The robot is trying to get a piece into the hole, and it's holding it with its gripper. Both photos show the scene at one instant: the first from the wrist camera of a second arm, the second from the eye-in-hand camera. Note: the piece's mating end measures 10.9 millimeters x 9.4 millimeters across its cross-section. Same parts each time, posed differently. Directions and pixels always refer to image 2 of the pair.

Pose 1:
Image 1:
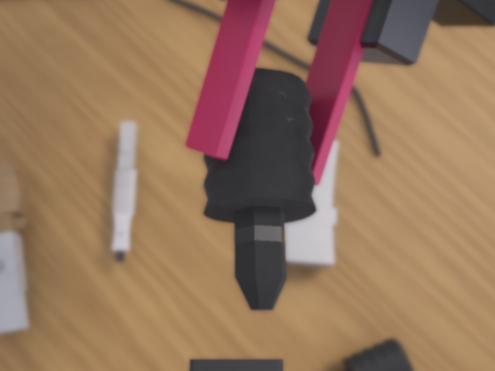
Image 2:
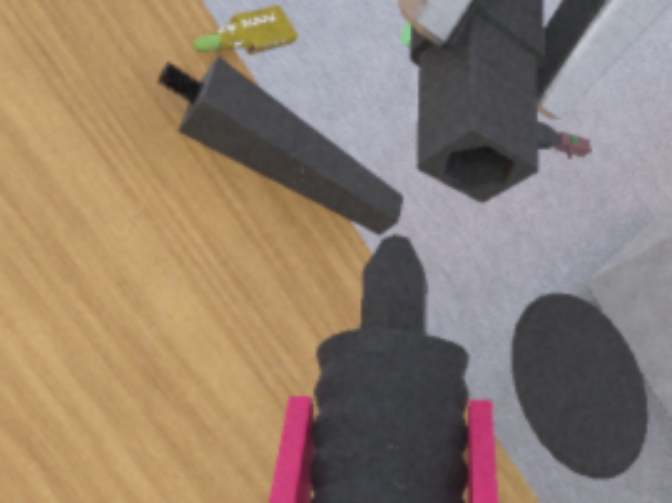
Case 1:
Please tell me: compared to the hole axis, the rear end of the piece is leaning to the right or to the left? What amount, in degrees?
0.0°

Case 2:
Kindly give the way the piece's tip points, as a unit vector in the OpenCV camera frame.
[0.00, -0.96, 0.29]

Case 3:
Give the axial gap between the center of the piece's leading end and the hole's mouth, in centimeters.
0.92 cm

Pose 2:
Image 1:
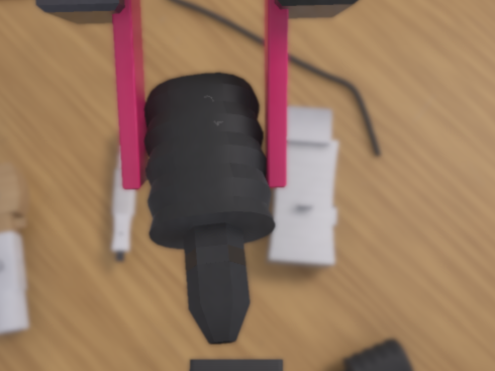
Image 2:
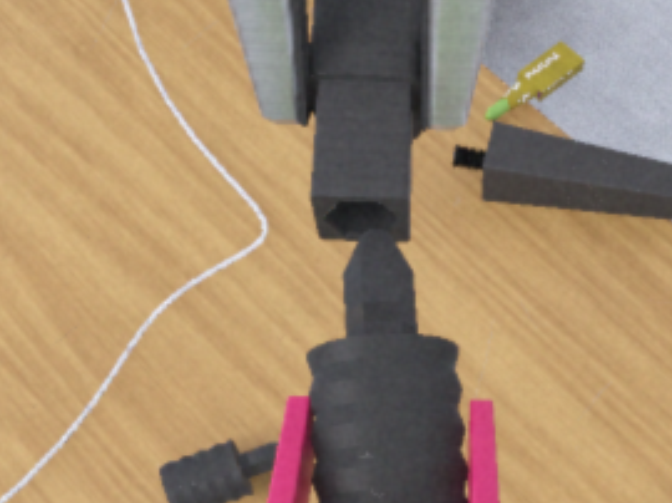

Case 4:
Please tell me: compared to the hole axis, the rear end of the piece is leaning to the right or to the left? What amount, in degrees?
Right, 5.4°

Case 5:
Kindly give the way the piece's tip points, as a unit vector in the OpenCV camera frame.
[-0.08, -0.97, 0.21]

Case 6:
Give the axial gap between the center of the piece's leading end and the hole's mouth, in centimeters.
0.26 cm
